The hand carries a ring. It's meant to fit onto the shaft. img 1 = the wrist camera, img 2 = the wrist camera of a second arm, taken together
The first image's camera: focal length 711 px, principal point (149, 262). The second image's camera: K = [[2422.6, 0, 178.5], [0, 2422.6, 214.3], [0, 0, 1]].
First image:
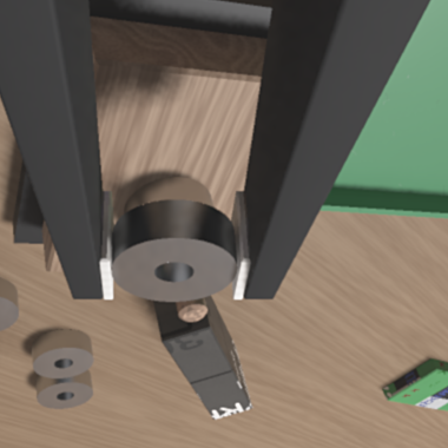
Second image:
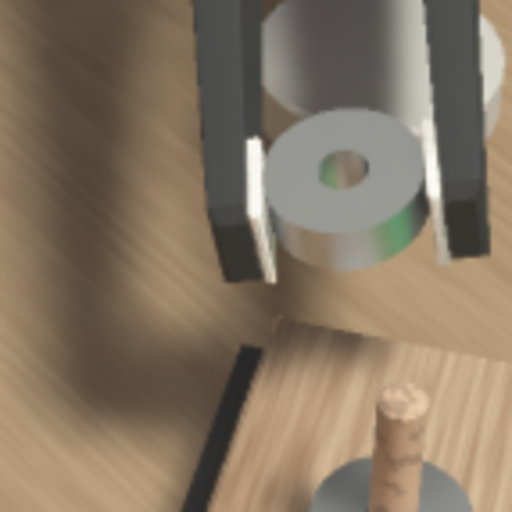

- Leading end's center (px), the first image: (173, 234)
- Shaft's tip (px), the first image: (193, 315)
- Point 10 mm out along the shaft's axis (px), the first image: (202, 350)
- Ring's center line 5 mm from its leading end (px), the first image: (173, 255)
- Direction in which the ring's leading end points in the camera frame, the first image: [0.00, -0.86, 0.51]
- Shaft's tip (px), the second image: (403, 396)
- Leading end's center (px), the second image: (350, 208)
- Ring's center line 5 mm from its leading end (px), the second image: (346, 186)
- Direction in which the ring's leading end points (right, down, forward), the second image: [0.17, 0.64, 0.75]
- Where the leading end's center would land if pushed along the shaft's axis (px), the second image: (349, 219)
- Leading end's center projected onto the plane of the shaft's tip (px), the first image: (171, 224)
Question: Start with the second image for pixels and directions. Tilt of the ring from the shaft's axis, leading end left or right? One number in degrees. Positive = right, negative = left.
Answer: 9
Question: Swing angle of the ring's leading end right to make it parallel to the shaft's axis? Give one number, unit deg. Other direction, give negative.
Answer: -9
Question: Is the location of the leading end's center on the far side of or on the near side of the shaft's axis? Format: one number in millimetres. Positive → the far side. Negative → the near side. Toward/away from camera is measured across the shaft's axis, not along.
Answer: 35.4
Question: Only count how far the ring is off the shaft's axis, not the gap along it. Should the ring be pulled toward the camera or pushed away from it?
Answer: pulled
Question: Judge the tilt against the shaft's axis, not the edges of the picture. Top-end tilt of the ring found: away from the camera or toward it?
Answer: The top end is tilted 7° toward the camera.
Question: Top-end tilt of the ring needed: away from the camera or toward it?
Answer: The top end needs tilting 7° away from the camera.
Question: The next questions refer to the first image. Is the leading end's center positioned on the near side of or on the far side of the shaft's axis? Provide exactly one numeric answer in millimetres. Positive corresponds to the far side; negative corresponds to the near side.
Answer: -36.7
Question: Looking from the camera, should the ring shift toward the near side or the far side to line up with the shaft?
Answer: Far side
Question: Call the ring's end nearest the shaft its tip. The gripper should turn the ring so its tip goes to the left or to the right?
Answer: So the tip goes to the left.
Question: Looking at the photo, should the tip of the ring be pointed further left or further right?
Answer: It should be pointed further left.
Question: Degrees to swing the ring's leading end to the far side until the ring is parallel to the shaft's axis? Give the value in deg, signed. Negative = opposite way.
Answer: 4
